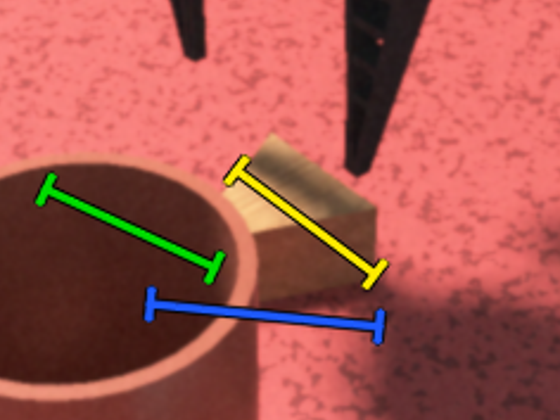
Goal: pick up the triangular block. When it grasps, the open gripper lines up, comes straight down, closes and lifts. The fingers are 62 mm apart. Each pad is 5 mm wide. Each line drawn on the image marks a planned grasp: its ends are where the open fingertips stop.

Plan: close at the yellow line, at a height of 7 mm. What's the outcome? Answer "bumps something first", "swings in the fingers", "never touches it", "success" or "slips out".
success
